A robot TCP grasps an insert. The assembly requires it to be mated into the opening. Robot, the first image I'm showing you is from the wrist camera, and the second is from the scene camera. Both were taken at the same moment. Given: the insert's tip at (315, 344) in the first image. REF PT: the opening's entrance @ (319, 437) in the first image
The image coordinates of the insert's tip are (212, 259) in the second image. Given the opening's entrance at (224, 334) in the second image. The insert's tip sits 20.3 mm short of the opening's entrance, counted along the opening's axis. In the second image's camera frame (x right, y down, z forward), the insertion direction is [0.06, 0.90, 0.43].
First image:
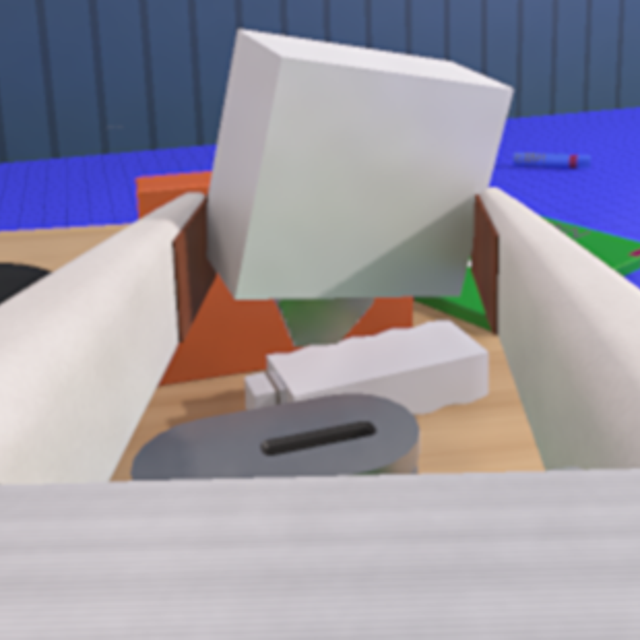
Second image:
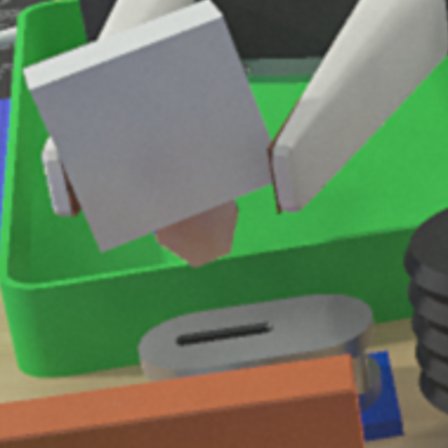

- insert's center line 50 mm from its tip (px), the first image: (369, 96)
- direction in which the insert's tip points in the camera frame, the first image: [-0.22, 0.95, 0.22]
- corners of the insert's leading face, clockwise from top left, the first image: (292, 343), (335, 341), (338, 344), (294, 346)
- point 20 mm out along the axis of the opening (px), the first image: (316, 345)
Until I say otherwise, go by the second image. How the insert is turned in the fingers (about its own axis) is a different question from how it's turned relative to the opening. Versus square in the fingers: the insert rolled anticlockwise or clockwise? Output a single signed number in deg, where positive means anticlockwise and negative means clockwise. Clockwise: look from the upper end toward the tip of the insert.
27
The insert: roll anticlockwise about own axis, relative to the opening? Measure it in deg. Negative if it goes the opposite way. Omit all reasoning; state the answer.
9
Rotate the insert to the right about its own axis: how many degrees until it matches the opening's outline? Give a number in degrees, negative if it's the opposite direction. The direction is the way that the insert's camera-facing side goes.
-9
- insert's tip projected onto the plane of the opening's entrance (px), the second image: (225, 333)
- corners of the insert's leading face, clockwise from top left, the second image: (193, 266), (230, 251), (231, 252), (194, 267)
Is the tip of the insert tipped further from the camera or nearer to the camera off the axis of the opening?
nearer
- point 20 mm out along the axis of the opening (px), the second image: (212, 260)
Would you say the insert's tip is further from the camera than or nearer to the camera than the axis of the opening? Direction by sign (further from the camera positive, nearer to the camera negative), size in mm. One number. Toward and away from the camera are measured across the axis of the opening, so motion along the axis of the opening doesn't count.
0.1
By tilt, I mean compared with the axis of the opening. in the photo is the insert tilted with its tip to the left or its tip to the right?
right
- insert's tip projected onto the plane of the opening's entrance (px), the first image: (318, 438)
